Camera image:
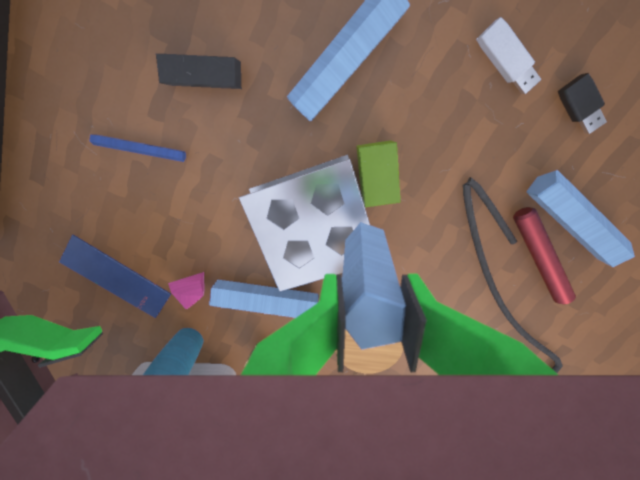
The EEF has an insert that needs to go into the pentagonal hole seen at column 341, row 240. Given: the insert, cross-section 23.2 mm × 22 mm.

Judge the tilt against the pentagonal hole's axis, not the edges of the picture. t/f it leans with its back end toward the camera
true
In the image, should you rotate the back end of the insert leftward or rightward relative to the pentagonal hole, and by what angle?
Rightward, 4°
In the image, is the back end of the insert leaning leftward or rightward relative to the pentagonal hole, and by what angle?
Leftward, 4°
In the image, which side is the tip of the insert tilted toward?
Right
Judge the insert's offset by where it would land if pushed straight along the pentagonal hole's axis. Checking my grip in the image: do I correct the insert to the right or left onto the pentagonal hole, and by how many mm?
Left, 15 mm
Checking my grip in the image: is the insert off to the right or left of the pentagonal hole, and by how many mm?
Right, 15 mm
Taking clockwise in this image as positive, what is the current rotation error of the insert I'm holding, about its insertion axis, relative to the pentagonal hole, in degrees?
+19°
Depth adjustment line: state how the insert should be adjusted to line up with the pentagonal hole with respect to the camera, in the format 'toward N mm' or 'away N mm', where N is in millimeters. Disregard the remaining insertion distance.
away 9 mm
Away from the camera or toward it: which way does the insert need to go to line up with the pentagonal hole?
away
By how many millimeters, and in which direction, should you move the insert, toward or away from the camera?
9 mm away from the camera
